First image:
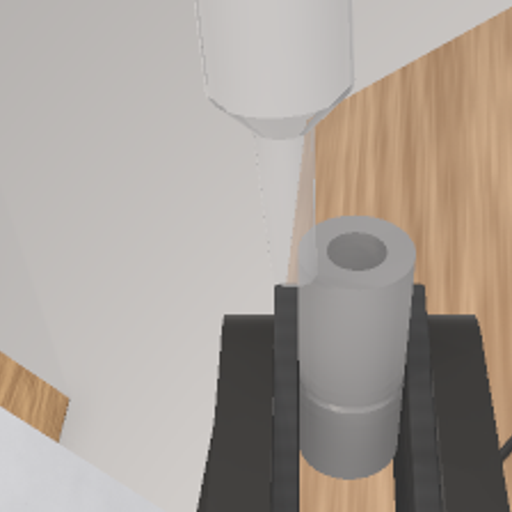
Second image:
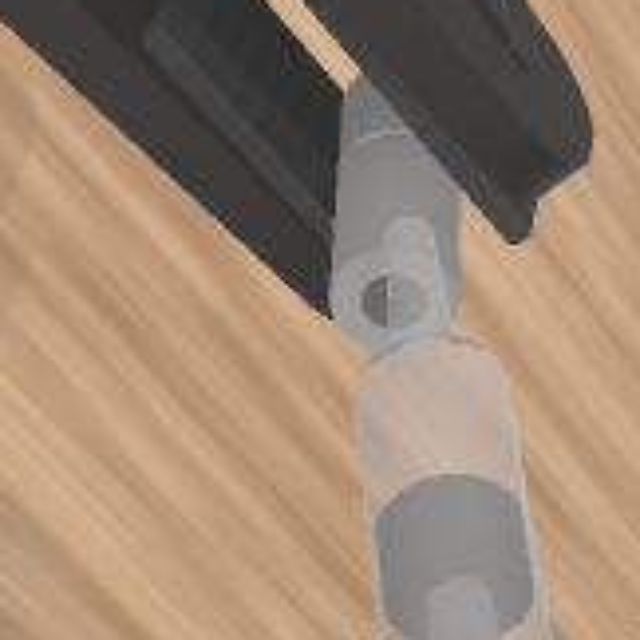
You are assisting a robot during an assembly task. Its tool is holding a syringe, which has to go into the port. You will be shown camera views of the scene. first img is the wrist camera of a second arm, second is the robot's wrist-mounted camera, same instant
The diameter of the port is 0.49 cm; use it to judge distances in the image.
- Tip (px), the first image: (294, 274)
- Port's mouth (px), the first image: (356, 251)
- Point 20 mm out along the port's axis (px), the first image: (368, 15)
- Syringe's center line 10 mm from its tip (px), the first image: (285, 157)
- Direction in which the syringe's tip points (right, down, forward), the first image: [0.06, 0.75, 0.65]
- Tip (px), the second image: (408, 237)
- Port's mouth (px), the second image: (394, 302)
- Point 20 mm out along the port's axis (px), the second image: (386, 496)
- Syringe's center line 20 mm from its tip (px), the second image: (437, 443)
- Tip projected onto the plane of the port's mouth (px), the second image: (408, 228)
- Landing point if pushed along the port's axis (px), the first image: (294, 283)

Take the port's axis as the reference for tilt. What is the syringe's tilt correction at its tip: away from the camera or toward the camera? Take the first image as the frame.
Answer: The tip needs 6.2° away from the camera.

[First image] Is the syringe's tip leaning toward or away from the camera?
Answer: It's leaning toward the camera.

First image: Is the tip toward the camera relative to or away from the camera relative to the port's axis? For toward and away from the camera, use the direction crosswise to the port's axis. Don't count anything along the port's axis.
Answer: Toward

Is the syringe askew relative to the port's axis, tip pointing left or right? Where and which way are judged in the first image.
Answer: Right

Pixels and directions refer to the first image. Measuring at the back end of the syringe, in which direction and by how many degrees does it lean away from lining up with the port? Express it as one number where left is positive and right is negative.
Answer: +3.5°
